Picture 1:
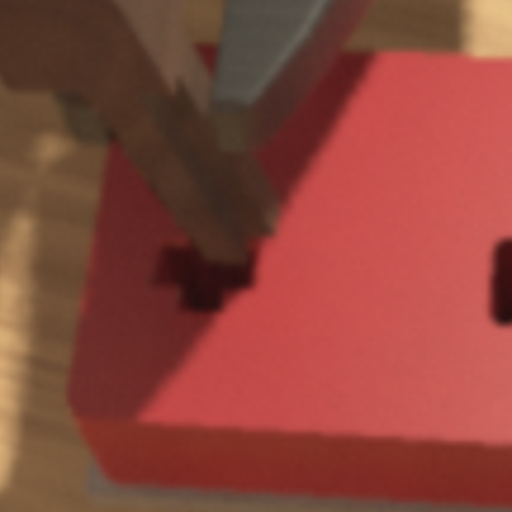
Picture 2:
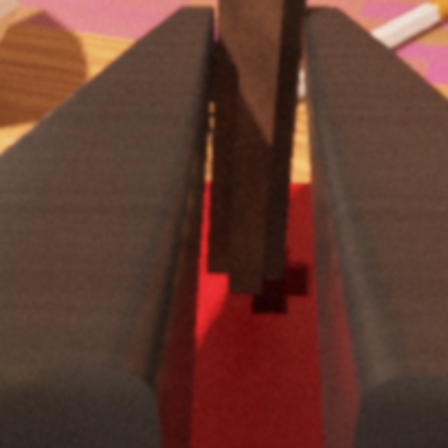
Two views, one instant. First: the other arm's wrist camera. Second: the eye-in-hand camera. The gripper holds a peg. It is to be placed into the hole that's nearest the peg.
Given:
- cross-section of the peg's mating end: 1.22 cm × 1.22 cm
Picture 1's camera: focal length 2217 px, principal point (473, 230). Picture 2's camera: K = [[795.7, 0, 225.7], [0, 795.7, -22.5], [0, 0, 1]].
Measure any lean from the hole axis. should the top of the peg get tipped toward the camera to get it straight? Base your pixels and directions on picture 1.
no

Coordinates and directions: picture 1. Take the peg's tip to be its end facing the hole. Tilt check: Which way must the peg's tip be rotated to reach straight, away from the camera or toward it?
The tip must be rotated 7.2° toward the camera.

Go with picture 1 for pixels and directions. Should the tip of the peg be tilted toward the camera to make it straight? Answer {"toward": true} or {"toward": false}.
{"toward": true}

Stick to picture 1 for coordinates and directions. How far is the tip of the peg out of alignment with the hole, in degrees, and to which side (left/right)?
6.3 degrees, right

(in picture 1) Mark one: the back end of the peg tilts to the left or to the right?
left

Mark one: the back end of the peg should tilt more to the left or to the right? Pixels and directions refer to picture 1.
right

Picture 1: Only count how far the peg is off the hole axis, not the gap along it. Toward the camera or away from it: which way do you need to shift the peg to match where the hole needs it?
Toward

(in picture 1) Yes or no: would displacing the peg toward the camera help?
Yes

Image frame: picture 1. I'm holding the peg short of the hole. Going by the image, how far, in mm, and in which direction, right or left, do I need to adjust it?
5.2 mm, left
